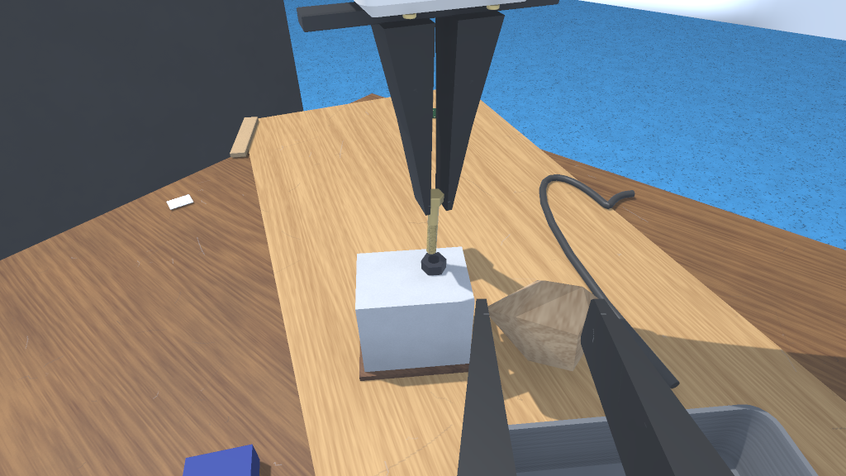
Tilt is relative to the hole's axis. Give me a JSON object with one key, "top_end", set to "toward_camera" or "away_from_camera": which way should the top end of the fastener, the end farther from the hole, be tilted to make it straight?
{"top_end": "away_from_camera"}

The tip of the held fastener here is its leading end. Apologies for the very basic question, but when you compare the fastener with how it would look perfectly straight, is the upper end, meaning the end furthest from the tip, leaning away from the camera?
No

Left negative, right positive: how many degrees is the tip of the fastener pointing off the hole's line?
-2°

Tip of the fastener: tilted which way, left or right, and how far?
2° to the left

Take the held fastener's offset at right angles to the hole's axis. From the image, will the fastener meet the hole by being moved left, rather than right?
No

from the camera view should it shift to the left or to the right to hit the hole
to the right

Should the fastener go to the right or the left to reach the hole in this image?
The right

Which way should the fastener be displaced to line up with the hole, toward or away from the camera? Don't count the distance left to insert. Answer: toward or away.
toward

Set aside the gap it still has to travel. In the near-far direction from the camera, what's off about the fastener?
It's too far from the camera.

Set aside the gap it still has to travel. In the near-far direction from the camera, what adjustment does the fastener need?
Move it nearer the camera.
